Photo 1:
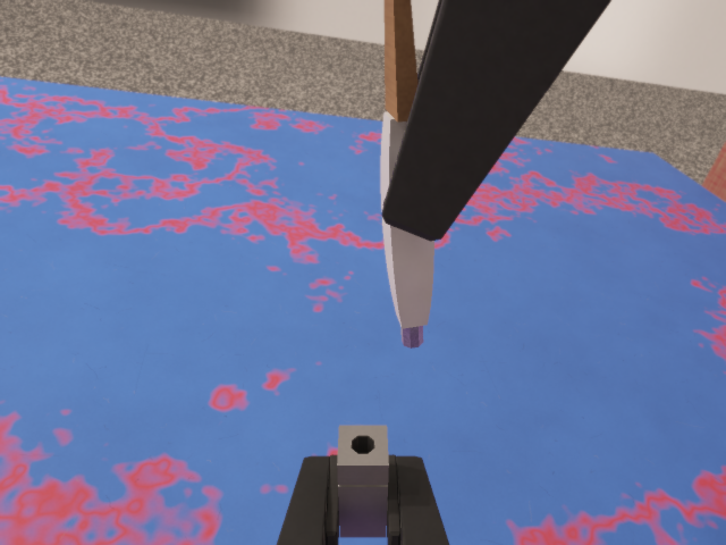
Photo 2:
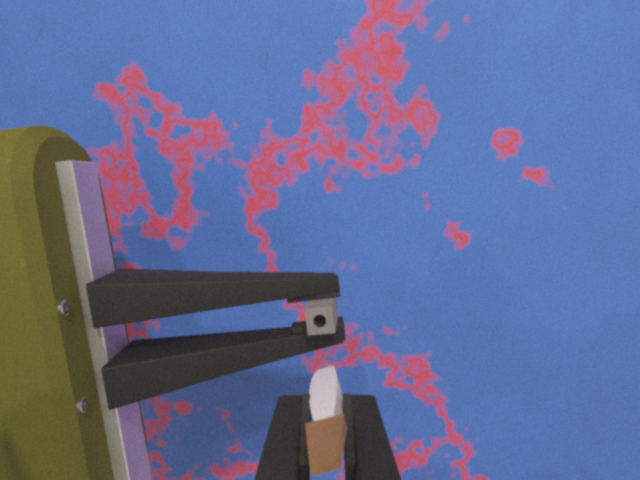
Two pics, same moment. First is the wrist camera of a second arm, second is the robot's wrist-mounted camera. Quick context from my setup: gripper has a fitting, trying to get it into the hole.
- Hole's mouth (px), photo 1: [362, 444]
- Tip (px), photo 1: [412, 342]
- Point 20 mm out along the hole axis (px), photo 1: [362, 367]
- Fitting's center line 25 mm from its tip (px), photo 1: [406, 209]
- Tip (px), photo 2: [327, 369]
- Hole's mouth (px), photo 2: [319, 320]
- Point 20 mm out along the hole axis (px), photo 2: [314, 340]
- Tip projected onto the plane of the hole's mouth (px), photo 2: [332, 344]
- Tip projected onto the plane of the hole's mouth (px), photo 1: [406, 430]

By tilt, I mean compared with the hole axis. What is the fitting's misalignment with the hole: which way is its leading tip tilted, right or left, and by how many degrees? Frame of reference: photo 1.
Right, 5 degrees

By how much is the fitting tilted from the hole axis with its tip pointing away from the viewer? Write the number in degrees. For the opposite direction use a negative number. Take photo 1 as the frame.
-4

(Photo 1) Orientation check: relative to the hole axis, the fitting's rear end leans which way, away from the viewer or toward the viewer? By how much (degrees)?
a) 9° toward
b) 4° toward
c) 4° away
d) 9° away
c

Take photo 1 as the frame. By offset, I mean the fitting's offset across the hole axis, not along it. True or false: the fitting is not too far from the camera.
False

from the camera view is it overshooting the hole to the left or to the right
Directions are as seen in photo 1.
to the right

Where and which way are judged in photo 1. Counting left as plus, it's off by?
-8.5 mm
